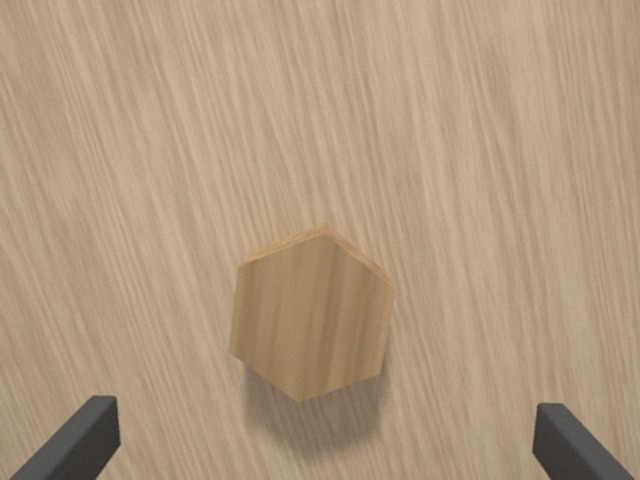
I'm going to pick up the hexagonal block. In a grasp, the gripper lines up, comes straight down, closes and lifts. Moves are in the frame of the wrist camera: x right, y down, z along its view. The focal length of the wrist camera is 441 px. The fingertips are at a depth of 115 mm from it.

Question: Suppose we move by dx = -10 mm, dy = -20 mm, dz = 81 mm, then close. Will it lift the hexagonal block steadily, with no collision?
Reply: Yes
